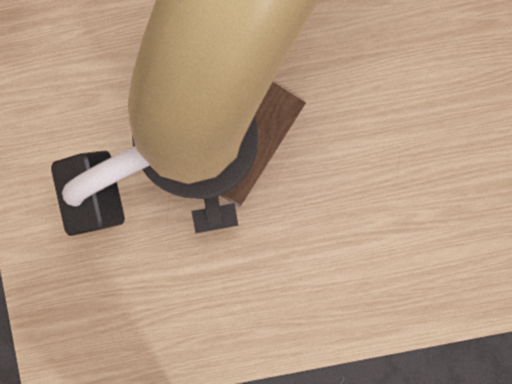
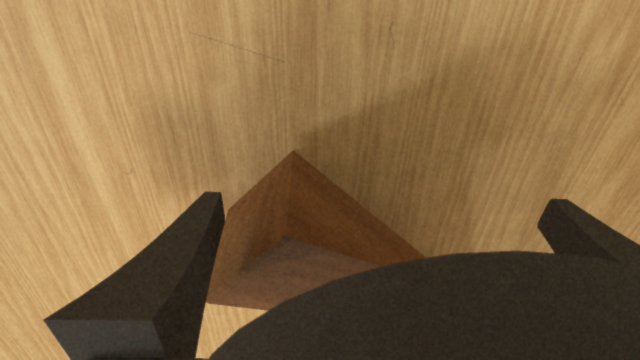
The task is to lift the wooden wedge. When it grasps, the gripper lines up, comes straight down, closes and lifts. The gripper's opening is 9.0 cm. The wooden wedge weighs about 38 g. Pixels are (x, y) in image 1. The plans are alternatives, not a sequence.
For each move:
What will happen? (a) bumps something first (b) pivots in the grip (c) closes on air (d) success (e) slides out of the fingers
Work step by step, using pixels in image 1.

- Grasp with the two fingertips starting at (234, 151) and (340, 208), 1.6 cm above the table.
Way in: a finger hits the wooden wedge at (227, 153).
Answer: a

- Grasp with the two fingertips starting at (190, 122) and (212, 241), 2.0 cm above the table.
Way in: clear.
The fingers overlap it by 1.7 cm from their tips.
They meet a corner or a slope.
That's too steep for friction to hold.
Answer: e

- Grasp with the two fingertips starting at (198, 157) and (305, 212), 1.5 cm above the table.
Way in: clear.
The fingers overlap it by 1.8 cm from their tips.
Width at the pads: 3.3 cm
Once gripped, the pads press on it head-on.
Weight: about 38 g
Center of mass: (245, 157), 1.7 cm horizontally from the middle of where it's gripped
The pads can hold that.
Answer: d
